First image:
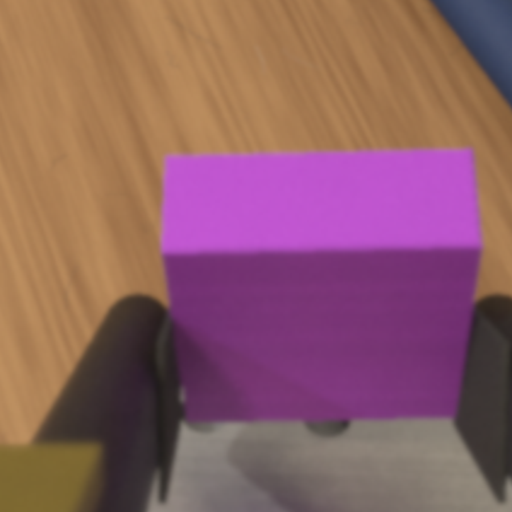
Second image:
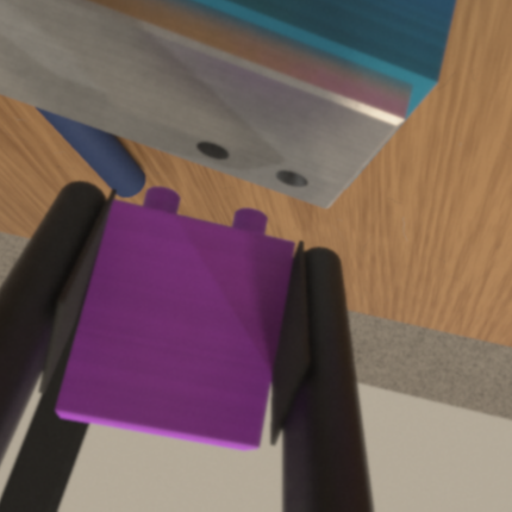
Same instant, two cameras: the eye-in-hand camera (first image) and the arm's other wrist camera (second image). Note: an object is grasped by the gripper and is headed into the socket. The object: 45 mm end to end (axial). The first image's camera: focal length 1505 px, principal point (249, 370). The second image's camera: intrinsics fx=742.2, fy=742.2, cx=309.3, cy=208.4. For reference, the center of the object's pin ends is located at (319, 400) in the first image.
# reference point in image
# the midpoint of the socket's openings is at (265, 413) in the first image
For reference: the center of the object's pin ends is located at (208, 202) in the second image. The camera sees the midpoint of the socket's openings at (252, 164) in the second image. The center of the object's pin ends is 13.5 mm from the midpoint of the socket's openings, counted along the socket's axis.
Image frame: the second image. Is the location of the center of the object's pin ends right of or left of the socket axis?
Left
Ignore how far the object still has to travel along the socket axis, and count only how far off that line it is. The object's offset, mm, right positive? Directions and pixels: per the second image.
-6.1 mm
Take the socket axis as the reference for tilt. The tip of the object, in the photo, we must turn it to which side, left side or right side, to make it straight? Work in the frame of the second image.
right
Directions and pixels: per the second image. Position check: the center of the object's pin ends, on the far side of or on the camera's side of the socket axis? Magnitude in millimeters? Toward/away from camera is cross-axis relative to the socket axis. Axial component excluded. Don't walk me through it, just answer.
Camera's side, 5.5 mm
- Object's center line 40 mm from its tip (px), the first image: (320, 223)
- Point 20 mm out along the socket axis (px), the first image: (276, 340)
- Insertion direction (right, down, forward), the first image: [-0.06, 0.51, 0.86]
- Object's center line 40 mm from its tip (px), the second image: (162, 406)
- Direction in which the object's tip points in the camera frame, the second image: [0.16, -0.92, 0.36]
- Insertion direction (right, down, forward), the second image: [0.25, -0.89, 0.39]
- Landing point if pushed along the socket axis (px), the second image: (228, 145)
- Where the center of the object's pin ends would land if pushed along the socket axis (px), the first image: (309, 446)
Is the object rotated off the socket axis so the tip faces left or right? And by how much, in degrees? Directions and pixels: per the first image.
Right, 6°
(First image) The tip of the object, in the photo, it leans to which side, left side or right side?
right
